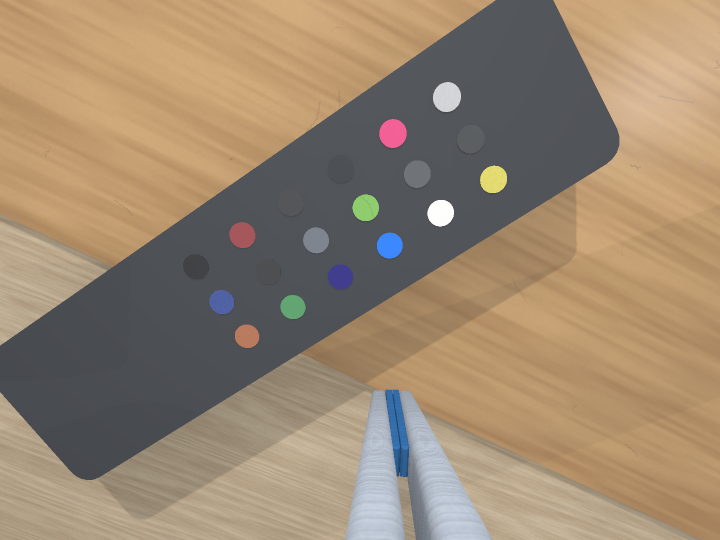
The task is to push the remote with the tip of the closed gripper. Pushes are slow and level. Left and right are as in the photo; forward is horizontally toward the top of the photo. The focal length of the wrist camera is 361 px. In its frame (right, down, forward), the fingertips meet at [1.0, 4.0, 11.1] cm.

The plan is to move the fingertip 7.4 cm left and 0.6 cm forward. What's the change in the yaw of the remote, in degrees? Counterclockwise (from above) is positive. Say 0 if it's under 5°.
-12

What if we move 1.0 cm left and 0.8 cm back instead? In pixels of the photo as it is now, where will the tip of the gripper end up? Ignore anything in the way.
[359, 422]
